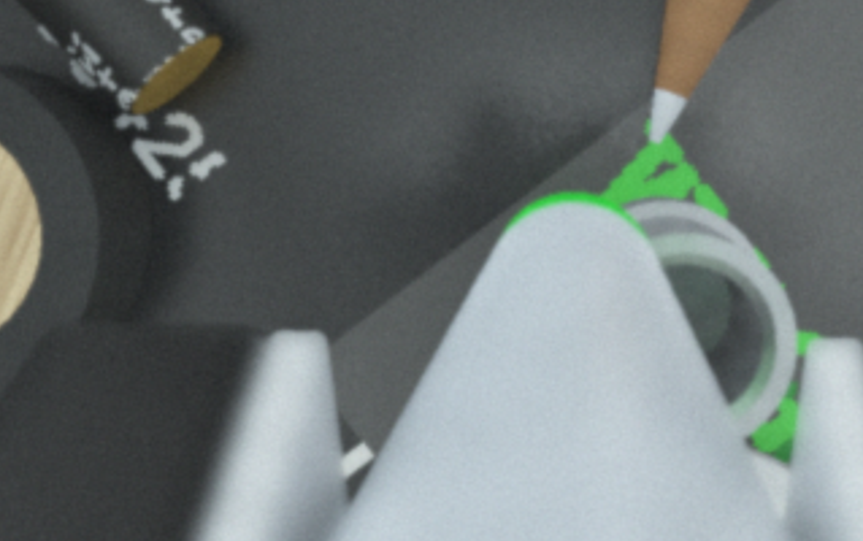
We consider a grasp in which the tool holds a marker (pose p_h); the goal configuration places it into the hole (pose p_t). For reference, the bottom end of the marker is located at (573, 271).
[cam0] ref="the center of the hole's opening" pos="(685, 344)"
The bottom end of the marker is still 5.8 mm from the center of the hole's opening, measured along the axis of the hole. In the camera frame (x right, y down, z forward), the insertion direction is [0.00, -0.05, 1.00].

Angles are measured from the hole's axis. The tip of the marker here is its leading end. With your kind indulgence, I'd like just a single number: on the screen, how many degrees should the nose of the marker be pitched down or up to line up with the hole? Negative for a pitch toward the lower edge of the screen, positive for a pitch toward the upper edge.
-2°
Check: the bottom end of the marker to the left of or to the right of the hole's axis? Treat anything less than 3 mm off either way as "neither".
left
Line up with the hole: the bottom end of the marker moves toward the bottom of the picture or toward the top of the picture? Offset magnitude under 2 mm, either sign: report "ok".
down
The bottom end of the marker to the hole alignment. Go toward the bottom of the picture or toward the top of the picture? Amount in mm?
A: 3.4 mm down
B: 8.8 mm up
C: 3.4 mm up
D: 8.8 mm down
D
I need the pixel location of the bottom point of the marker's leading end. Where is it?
(573, 340)
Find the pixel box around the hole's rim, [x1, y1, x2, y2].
[606, 265, 765, 423]
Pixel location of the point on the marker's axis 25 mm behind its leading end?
(572, 310)
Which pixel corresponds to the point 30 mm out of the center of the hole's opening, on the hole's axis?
(710, 396)
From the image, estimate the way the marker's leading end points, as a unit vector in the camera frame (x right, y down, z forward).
[-0.01, -0.09, 1.00]
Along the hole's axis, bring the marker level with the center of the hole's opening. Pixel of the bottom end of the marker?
(574, 266)
